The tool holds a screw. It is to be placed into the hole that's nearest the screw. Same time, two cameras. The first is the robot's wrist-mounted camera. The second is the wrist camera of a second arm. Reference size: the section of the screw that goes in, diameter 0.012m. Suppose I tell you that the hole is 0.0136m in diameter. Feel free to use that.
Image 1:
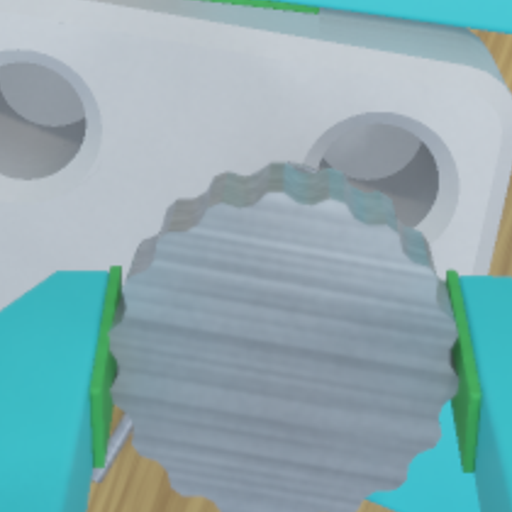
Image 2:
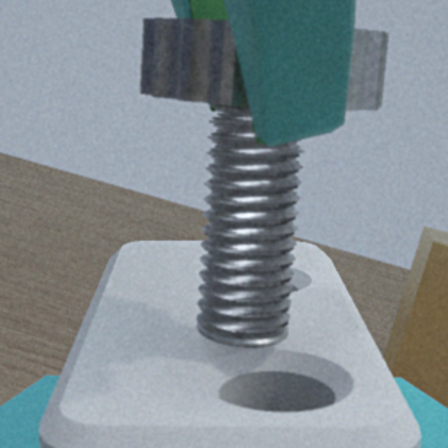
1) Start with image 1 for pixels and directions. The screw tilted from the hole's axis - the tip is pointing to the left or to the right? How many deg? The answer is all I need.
0°

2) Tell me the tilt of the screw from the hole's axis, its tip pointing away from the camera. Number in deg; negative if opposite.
4

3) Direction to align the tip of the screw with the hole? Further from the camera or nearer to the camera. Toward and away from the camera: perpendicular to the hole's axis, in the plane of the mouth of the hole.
nearer

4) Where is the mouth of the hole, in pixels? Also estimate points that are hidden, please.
[378, 188]

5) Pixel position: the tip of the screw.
[288, 212]

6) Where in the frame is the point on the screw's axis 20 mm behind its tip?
[286, 281]

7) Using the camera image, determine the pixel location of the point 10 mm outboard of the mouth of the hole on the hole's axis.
[384, 224]

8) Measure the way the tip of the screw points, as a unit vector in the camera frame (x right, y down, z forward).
[0.03, -0.16, 0.99]

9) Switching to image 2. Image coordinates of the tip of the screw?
[241, 332]

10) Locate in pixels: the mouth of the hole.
[276, 378]

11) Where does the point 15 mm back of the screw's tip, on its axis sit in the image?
[250, 216]

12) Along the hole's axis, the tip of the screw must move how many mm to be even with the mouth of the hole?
2 mm

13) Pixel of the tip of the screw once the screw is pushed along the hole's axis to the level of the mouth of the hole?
[241, 347]

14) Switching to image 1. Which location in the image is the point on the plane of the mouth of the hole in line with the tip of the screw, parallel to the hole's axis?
[288, 205]

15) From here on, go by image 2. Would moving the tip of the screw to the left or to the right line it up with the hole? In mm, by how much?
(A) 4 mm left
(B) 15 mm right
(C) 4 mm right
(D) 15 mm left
C
